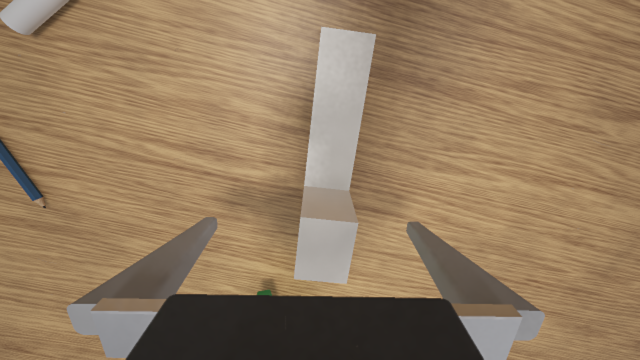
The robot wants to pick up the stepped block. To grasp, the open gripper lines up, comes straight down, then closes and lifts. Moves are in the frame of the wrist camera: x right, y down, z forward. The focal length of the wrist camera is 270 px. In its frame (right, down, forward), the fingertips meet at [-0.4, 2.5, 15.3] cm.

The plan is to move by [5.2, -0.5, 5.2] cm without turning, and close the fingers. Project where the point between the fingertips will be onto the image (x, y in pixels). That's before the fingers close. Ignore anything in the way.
[382, 206]

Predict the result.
A finger hits the stepped block on the way in.
